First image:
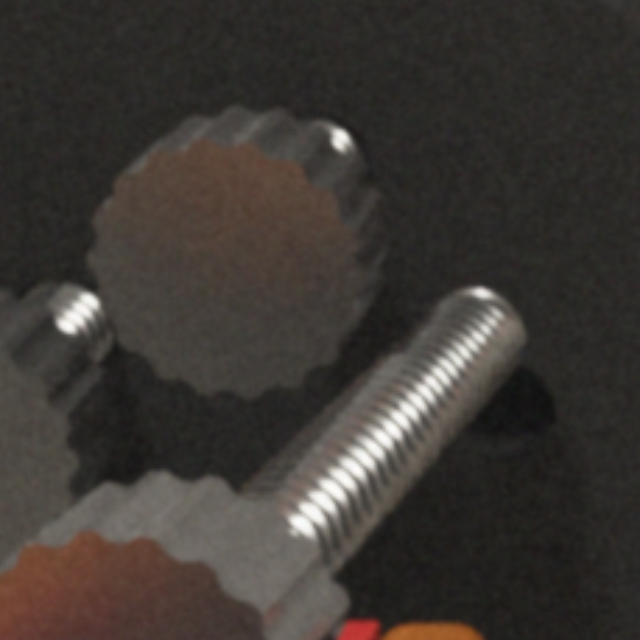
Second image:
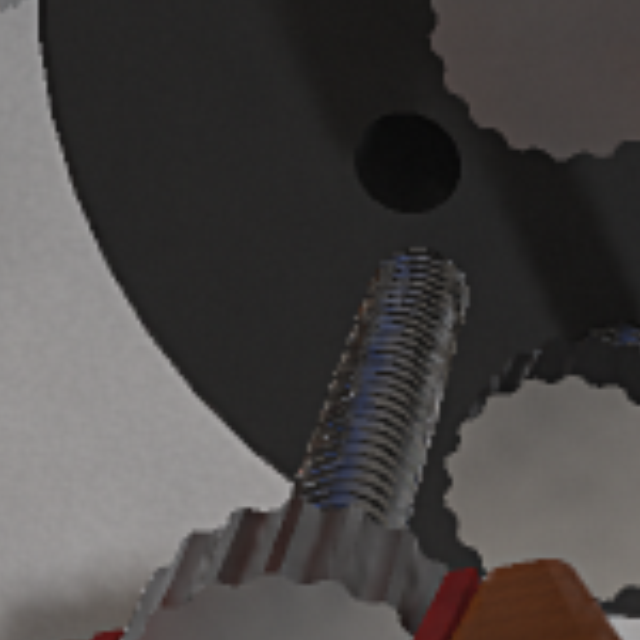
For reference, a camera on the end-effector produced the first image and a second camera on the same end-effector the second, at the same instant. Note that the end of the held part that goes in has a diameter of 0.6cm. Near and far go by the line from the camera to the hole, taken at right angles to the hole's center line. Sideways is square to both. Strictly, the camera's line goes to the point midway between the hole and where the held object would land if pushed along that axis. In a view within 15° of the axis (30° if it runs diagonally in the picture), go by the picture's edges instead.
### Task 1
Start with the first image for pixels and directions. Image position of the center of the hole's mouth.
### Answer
(502, 412)

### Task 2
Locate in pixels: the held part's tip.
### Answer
(478, 334)

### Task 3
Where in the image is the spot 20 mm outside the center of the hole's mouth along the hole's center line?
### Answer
(435, 573)

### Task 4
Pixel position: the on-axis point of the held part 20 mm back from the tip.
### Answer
(353, 464)

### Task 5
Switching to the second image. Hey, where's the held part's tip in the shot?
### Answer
(420, 289)

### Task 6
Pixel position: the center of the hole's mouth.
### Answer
(407, 163)

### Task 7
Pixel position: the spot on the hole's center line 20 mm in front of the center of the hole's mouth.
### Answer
(305, 276)

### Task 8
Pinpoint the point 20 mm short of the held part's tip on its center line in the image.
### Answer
(370, 443)

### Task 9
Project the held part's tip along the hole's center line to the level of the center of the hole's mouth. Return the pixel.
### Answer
(438, 265)

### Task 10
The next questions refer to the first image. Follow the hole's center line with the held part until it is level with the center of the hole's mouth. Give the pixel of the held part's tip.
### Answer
(492, 306)

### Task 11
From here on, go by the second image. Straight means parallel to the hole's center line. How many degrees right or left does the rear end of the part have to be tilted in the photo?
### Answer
8° left.

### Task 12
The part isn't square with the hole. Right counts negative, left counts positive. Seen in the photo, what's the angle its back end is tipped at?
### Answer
-8°

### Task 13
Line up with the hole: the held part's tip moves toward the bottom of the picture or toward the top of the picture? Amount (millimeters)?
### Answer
up, 6.9 mm

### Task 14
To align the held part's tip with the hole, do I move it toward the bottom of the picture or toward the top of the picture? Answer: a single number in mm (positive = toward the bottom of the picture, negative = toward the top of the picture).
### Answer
-6.9

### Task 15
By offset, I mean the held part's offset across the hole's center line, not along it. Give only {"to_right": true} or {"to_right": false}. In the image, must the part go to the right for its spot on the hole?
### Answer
{"to_right": false}

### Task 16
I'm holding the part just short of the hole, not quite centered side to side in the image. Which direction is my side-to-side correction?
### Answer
Leftward.

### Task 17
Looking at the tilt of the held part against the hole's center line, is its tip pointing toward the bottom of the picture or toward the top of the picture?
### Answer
up

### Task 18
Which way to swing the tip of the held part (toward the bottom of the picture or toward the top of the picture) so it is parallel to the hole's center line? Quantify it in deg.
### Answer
down, 3 deg

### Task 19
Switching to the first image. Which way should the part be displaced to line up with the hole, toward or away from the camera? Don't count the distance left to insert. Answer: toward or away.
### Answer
away

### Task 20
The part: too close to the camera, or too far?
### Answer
Too close
